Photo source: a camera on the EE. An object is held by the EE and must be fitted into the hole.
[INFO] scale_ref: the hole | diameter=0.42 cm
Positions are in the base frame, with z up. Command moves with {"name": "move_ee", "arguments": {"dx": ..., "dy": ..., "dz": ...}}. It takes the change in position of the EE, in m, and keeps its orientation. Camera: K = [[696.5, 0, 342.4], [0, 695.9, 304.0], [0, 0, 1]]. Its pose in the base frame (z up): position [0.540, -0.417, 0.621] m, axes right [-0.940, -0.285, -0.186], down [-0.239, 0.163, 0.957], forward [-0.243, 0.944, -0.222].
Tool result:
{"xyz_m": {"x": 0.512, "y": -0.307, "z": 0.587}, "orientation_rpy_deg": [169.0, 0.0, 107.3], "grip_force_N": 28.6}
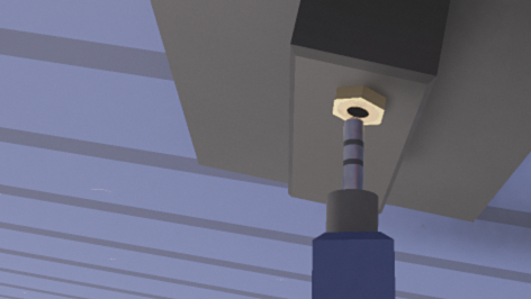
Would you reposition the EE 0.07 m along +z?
{"name": "move_ee", "arguments": {"dx": 0.000, "dy": 0.000, "dz": 0.070}}
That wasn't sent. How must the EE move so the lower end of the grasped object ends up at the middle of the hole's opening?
{"name": "move_ee", "arguments": {"dx": -0.001, "dy": 0.005, "dz": -0.004}}
